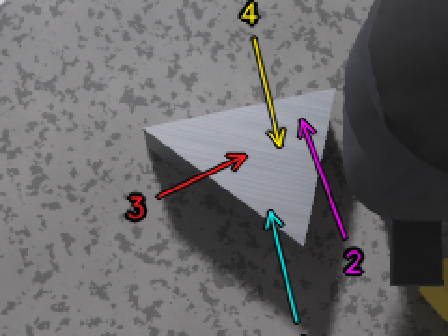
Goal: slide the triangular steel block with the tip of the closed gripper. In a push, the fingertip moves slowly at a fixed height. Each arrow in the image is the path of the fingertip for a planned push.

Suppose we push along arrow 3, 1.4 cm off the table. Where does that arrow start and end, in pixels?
From (158, 196) to (244, 155)

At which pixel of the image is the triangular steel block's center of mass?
(258, 161)

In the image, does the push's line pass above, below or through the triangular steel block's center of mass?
Above it

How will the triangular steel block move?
It slides, and turns clockwise by about 35° (seen from above).
